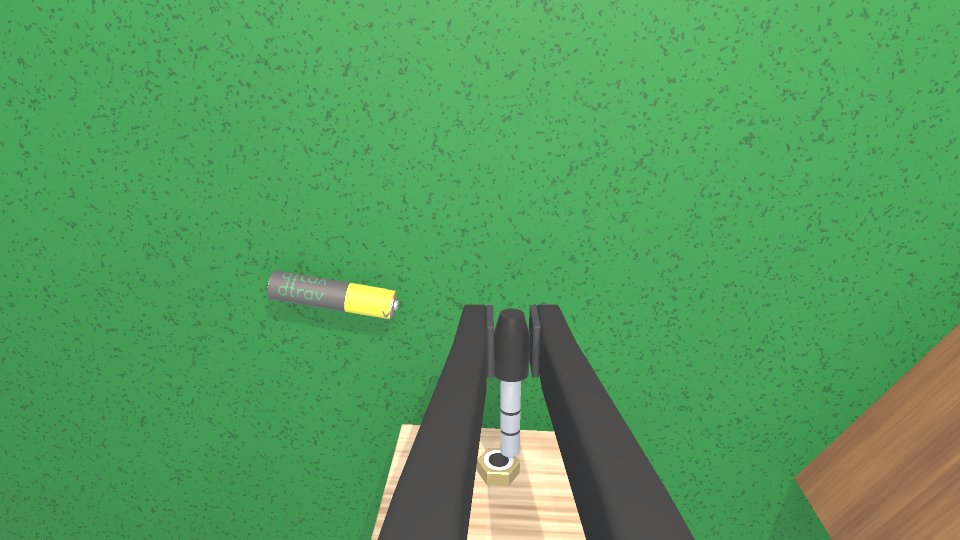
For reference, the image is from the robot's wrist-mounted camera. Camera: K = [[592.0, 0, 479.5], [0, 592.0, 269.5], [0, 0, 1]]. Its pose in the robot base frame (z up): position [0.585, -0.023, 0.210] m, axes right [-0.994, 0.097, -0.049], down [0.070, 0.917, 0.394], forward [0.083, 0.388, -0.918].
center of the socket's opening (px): [498, 459]
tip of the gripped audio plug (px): [509, 453]
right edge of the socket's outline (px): [508, 460]
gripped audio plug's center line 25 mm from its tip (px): [510, 386]
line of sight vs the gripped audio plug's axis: 53°
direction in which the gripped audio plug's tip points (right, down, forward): [0.00, 0.94, 0.34]

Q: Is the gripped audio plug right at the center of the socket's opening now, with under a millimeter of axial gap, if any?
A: no
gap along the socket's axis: 0.0033 m
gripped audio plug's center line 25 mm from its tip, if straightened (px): [513, 389]
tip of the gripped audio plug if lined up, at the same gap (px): [498, 451]
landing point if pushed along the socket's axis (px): [509, 461]

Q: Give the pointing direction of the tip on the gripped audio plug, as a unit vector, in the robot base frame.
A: [0.09, 0.99, 0.06]

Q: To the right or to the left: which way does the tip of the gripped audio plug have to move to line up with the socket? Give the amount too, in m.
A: left, 0.0036 m

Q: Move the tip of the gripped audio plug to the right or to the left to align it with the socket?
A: left

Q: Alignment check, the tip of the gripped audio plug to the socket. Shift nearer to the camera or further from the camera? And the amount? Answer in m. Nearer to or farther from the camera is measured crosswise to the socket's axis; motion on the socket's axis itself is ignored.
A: further, 0.0003 m

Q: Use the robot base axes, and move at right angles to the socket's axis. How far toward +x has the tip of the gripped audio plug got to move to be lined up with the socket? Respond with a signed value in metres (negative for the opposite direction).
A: 0.0036

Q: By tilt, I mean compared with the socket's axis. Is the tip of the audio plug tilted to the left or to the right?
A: The tip is tilted to the right.

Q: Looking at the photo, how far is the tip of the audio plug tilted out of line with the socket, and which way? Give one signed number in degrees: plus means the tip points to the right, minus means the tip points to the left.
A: 2°

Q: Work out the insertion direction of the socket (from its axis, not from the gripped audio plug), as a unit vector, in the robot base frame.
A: [0.12, 0.99, 0.00]

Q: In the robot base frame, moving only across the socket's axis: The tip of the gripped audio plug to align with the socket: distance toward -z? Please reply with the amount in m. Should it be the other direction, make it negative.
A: 0.0004

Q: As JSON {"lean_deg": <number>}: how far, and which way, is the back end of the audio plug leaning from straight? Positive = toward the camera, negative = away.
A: {"lean_deg": -3}

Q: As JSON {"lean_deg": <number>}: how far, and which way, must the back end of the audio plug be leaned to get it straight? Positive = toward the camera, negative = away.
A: {"lean_deg": 3}
